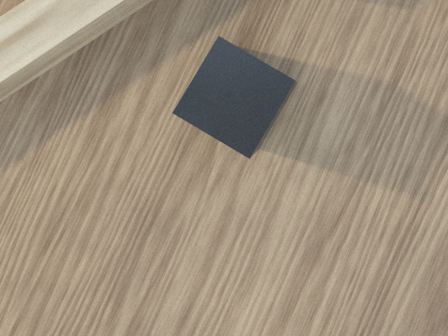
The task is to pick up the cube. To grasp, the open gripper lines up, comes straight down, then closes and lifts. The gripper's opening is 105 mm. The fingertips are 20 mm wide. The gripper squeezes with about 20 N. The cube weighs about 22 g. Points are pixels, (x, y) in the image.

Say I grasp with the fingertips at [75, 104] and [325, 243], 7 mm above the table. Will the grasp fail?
Yes.
